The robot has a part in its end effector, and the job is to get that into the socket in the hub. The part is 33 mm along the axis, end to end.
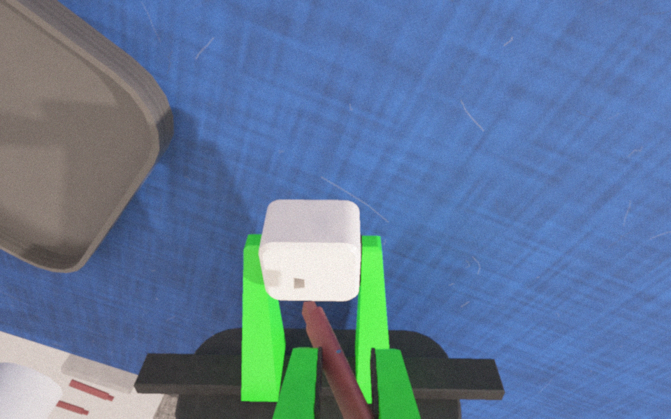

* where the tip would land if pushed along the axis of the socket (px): (309, 280)
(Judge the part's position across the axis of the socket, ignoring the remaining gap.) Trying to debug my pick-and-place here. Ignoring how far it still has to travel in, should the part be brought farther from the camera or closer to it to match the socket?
Farther
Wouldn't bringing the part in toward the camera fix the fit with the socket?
No
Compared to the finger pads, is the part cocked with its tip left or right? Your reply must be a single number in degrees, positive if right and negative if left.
-25
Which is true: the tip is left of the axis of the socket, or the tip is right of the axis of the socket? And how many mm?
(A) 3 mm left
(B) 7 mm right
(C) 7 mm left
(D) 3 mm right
D
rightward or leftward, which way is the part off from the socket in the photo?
rightward
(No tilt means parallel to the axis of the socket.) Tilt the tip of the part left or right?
Right
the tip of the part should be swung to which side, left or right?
right
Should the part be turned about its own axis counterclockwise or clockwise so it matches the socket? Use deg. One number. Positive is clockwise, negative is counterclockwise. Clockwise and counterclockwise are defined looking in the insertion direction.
-9
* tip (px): (307, 306)
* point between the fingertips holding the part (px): (346, 354)
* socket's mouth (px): (298, 283)
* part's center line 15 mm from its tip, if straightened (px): (303, 366)
